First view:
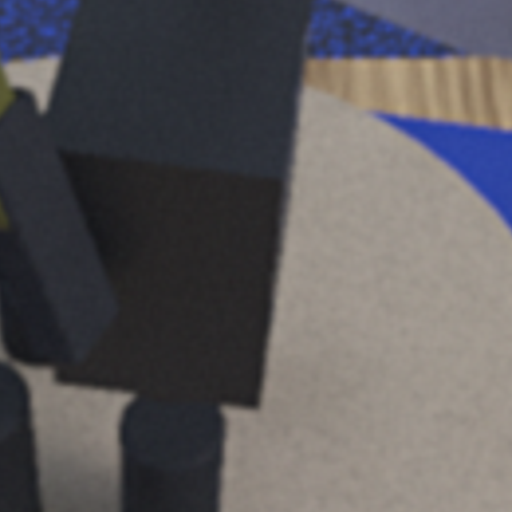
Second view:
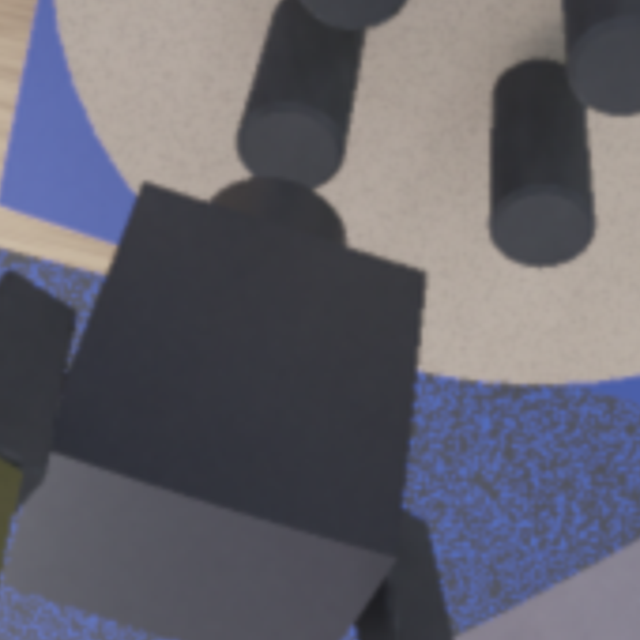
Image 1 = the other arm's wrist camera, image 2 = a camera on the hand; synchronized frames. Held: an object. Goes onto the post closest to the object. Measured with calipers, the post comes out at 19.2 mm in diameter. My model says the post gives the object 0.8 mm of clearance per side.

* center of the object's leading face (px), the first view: [177, 346]
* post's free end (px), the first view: [172, 422]
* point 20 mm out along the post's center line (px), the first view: [174, 355]
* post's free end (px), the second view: [289, 152]
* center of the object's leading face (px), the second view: [273, 235]
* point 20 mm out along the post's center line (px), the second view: [271, 225]
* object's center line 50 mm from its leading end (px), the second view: [212, 476]
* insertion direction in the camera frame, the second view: [0.19, -0.50, 0.85]
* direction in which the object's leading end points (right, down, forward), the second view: [0.19, -0.49, 0.85]
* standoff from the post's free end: 21.8 mm
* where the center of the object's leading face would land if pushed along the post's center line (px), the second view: [292, 154]
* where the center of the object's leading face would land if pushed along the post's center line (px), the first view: [175, 419]

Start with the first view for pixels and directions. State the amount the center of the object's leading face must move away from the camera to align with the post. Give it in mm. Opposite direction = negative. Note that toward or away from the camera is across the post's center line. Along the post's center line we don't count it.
-0.6
